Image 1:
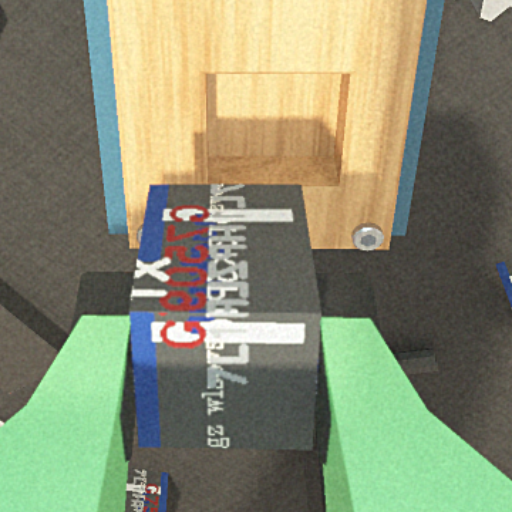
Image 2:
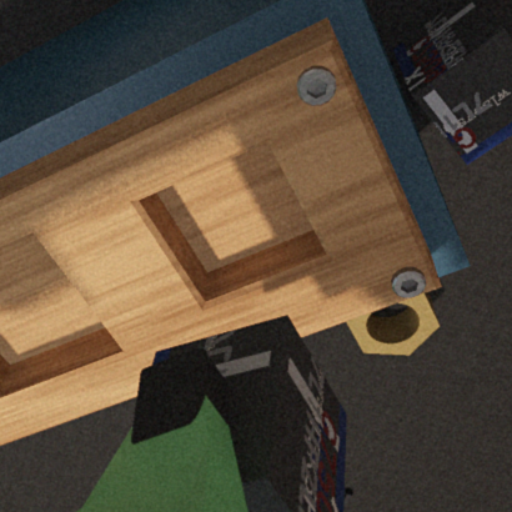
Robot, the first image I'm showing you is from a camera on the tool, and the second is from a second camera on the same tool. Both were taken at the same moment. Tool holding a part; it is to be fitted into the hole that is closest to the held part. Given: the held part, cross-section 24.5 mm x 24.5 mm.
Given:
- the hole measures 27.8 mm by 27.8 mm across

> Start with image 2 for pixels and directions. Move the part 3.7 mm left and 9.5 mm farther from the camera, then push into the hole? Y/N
No. That move goes the wrong way. Swing the part's rear end 7 degrees right and 4 degrees closer to the camera, pivoting on its leading end. Move the part 3.7 mm left and 9.5 mm closer to the camera. Then slide it straight in.

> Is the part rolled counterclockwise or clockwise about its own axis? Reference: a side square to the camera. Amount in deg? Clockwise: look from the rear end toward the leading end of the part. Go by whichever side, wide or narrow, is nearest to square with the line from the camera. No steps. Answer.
32 degrees counterclockwise

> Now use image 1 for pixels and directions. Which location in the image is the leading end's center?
[225, 246]

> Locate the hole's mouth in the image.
[275, 135]

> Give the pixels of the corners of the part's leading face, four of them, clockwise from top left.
[149, 183], [301, 184], [295, 304], [155, 303]

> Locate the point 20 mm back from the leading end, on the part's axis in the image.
[225, 327]

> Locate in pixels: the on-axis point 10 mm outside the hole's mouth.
[278, 166]

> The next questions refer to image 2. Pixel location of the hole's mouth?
[234, 231]

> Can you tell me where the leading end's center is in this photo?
[252, 382]

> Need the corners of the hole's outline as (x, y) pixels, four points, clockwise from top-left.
[137, 203], [267, 145], [327, 257], [204, 305]

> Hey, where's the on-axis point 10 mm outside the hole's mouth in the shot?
[233, 259]

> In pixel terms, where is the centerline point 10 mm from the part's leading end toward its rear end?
[244, 428]

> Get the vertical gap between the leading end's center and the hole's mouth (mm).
33.0

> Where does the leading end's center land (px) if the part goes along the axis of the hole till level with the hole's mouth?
[252, 270]

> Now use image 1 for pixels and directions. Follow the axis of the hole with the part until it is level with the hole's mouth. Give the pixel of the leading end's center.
[225, 132]

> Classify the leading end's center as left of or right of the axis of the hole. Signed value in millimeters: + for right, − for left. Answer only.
-10.1

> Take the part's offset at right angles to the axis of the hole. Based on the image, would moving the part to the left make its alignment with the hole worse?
Yes
